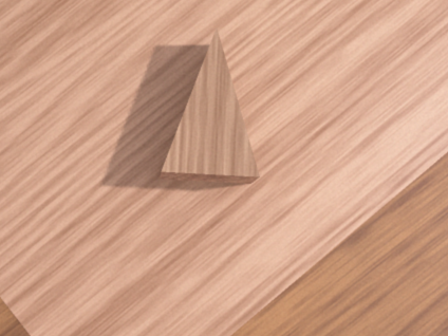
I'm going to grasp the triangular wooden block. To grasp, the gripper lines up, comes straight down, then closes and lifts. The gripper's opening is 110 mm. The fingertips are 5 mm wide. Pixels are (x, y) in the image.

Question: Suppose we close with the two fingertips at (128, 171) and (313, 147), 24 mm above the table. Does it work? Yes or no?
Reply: Yes
